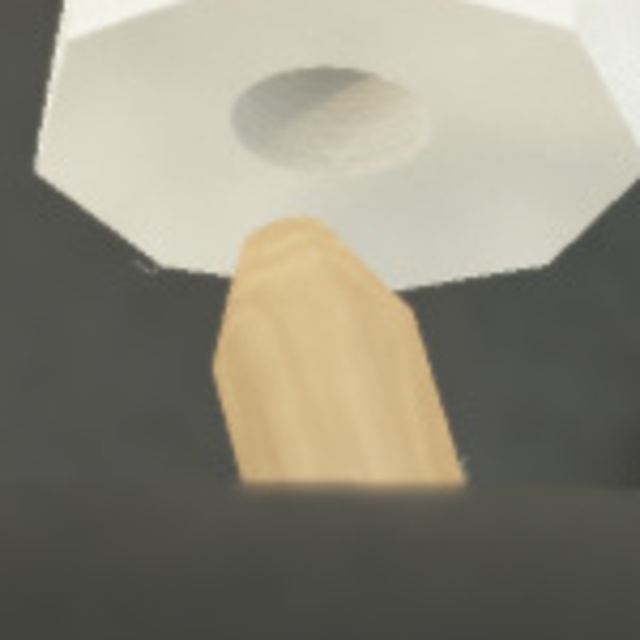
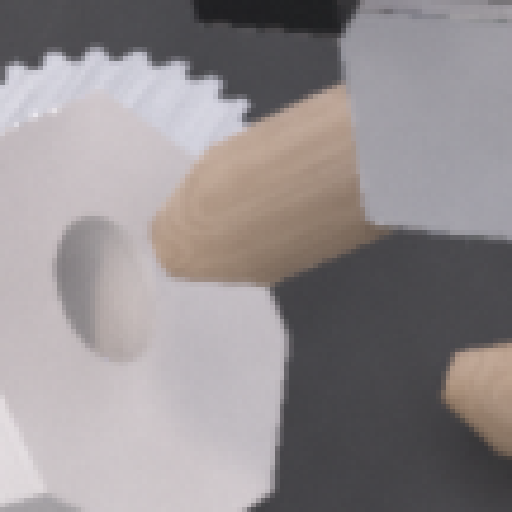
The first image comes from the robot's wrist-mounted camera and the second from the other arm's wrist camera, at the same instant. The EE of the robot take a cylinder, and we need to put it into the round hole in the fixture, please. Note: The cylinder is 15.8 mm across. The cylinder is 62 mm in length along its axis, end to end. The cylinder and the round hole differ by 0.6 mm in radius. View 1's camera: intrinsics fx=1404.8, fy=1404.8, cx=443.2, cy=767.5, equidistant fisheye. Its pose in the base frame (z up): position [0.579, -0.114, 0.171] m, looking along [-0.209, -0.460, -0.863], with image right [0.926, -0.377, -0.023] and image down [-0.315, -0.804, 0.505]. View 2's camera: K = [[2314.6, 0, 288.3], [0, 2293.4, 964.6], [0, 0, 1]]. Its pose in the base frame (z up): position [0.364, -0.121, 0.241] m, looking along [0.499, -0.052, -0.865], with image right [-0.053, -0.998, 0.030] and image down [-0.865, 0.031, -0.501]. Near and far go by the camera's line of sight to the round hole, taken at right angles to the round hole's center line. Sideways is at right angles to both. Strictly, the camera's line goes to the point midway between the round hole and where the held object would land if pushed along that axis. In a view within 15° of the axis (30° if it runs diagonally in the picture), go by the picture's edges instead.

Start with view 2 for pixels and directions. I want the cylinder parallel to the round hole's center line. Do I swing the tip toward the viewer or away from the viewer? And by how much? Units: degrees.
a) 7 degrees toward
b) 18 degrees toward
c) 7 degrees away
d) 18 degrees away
d
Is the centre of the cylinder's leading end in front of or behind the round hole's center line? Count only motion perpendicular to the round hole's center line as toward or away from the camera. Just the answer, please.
in front
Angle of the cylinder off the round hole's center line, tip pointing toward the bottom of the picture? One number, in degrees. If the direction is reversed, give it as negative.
+4
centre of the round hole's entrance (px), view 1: (330, 124)
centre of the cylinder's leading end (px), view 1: (283, 238)
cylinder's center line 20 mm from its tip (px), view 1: (350, 472)
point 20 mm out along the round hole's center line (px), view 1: (317, 333)
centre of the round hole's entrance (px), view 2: (108, 290)
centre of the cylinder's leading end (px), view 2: (165, 249)
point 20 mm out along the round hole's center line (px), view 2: (238, 242)
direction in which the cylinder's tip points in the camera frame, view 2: [-0.87, 0.26, 0.42]
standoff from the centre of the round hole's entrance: 13.3 mm
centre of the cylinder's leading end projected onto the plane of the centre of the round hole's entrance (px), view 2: (80, 281)
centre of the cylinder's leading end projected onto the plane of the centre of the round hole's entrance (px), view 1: (294, 100)
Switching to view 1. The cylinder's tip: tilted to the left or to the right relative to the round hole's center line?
left
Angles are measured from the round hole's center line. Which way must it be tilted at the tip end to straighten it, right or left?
right
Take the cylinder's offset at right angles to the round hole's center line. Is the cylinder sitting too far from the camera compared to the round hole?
No
